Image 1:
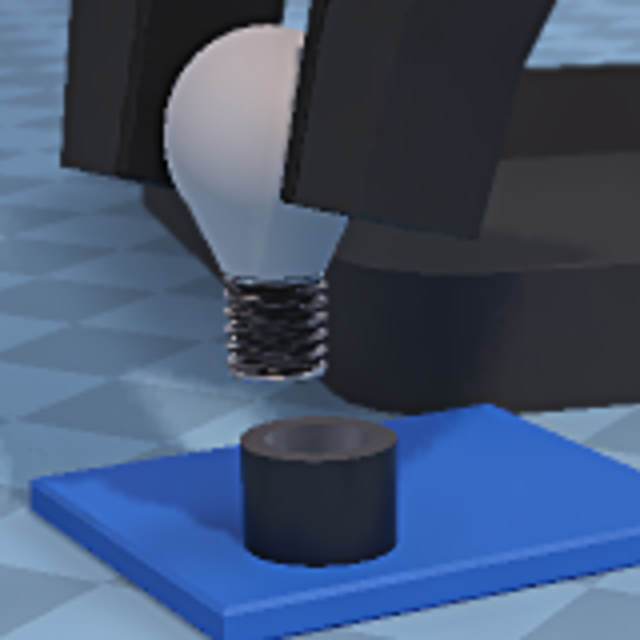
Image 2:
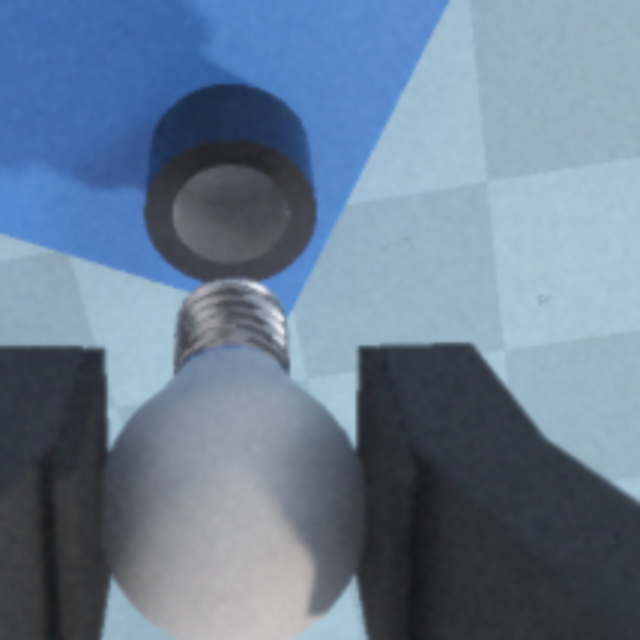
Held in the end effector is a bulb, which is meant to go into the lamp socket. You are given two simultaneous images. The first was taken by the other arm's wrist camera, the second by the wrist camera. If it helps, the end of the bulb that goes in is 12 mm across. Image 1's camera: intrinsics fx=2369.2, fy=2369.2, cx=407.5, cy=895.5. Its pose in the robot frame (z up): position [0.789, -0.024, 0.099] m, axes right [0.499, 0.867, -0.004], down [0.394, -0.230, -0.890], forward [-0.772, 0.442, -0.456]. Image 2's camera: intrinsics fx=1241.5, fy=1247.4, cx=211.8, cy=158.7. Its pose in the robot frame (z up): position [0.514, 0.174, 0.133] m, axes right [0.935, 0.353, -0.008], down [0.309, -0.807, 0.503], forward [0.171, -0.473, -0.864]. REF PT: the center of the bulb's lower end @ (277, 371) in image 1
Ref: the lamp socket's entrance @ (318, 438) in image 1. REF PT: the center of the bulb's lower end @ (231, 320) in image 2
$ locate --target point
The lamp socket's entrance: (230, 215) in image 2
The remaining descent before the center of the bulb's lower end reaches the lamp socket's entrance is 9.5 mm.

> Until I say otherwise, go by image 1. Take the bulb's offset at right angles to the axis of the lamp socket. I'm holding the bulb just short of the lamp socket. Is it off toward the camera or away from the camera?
It's off toward the camera.

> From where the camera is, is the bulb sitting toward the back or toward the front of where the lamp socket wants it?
front
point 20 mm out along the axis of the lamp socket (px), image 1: (314, 270)
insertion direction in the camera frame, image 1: [0.00, 0.89, 0.46]
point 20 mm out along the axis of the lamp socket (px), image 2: (231, 329)
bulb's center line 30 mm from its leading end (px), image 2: (233, 539)
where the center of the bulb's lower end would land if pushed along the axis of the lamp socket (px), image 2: (230, 268)
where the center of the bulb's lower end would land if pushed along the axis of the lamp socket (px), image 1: (279, 451)

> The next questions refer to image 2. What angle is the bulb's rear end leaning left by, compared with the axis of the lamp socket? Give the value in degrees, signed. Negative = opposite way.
0
